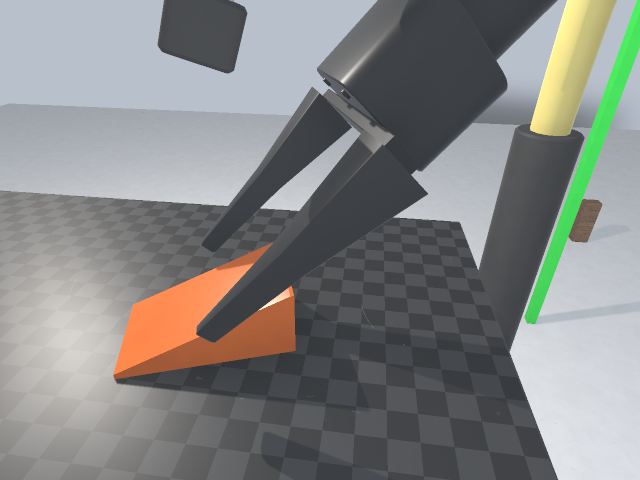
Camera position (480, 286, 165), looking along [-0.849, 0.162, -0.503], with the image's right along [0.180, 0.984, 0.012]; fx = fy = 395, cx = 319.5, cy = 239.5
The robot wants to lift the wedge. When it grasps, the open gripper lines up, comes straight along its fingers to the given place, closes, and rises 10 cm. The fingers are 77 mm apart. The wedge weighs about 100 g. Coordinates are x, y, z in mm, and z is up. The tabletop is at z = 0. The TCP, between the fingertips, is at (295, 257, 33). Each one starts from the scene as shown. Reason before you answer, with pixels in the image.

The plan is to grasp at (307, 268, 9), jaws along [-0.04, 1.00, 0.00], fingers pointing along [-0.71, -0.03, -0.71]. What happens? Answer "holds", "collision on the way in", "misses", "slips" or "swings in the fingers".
Open fingertips: (158, 339) and (297, 319)
Their height above the table: 9 mm
Way in: a finger hits the wedge at (155, 346).
Answer: collision on the way in

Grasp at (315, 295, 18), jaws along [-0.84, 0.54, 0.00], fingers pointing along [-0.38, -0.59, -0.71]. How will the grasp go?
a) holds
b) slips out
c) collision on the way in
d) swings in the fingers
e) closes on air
Open fingertips: (239, 372) and (306, 282)
Their height above the table: 18 mm
Way in: clear.
The fingers overlap it by 19 mm from their tips.
They meet a corner or a slope.
That's too steep for friction to hold.
Answer: b
